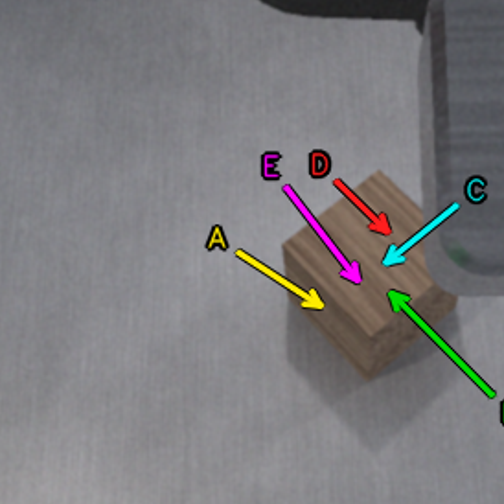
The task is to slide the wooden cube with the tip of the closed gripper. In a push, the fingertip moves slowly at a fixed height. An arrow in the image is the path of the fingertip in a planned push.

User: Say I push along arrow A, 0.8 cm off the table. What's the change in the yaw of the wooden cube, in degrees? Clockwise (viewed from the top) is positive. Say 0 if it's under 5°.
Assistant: -29
